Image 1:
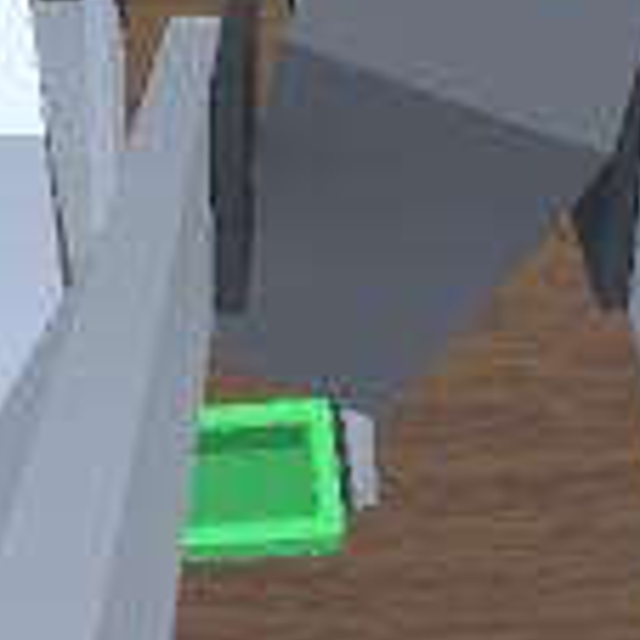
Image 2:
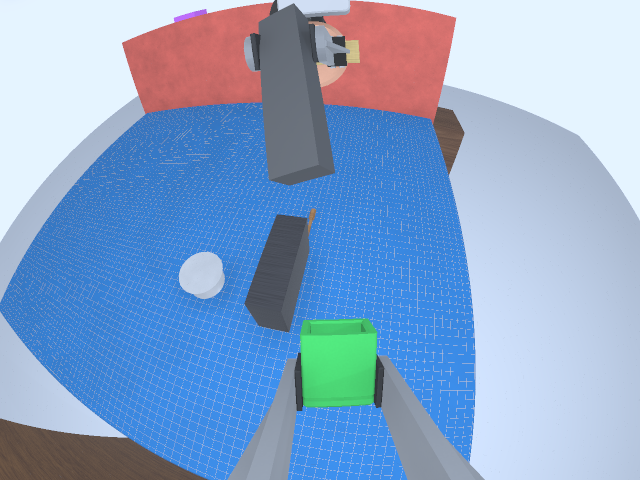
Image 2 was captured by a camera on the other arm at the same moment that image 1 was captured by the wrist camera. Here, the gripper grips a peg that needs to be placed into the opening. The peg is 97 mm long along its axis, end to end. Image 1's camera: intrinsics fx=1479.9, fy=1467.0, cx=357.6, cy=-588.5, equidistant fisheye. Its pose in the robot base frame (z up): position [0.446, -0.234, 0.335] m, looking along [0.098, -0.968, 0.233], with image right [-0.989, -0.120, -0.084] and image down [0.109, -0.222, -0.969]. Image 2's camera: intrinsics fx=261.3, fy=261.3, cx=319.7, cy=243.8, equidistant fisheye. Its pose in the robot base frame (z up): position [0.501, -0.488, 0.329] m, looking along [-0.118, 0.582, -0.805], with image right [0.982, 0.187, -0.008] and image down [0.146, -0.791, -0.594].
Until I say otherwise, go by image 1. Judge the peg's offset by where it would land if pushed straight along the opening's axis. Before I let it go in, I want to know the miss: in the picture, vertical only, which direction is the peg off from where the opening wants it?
Up
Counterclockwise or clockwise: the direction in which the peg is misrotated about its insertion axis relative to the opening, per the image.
clockwise
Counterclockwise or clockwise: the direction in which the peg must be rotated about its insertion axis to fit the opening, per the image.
counterclockwise
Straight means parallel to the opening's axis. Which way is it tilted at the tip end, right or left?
left
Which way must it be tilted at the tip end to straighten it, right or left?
right
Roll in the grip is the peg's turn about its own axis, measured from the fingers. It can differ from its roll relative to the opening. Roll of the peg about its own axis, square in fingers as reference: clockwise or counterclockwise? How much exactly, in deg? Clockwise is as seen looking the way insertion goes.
Clockwise, 20°
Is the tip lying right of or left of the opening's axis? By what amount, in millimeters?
Right, 12.7 mm
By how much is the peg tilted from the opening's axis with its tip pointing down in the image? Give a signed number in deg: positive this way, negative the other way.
+1
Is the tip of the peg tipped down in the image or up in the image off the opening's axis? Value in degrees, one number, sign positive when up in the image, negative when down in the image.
-1
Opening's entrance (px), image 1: (237, 473)
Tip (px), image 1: (316, 336)
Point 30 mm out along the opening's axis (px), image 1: (225, 447)
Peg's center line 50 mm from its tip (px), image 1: (377, 217)
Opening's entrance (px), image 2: (337, 326)
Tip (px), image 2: (302, 176)
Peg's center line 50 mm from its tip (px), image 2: (290, 78)
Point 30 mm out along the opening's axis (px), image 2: (336, 258)
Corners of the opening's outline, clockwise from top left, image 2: (310, 321), (361, 320), (367, 330), (309, 332)
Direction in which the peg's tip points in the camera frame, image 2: [0.14, 0.99, -0.02]
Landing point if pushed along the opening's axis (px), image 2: (305, 332)
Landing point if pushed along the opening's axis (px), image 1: (318, 419)
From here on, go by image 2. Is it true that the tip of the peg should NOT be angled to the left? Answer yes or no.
no
